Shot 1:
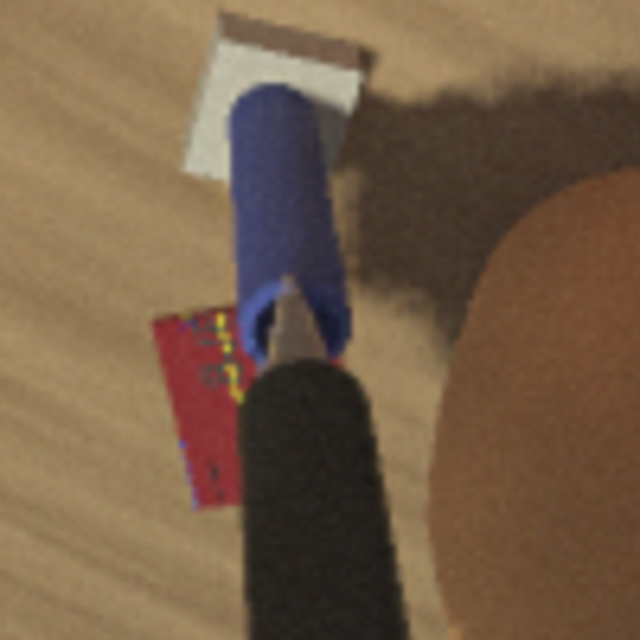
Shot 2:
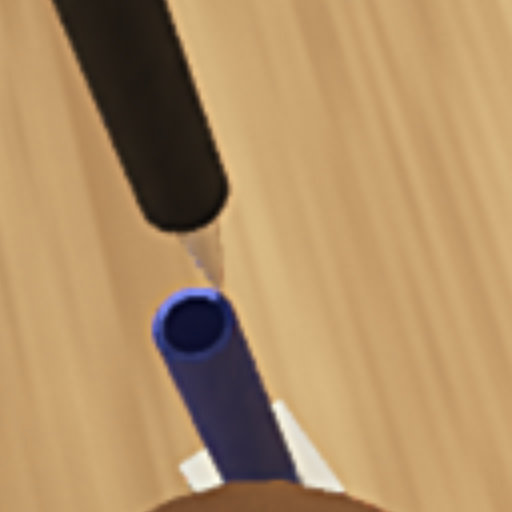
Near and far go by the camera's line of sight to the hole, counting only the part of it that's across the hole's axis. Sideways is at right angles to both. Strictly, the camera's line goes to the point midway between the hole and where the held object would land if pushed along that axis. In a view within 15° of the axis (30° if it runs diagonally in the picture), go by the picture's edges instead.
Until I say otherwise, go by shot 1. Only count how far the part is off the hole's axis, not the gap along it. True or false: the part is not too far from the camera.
True
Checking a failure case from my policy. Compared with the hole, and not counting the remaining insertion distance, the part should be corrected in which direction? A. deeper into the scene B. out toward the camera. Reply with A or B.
A
